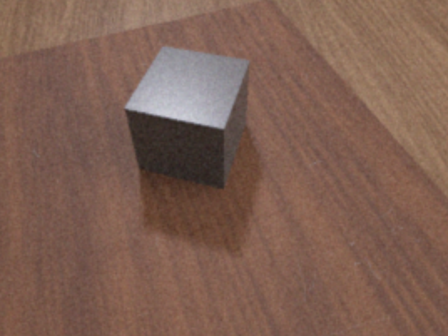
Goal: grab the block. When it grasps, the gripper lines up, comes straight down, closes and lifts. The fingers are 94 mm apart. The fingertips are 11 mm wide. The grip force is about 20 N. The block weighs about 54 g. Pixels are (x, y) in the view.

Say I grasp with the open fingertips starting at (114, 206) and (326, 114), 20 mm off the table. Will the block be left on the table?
Yes.
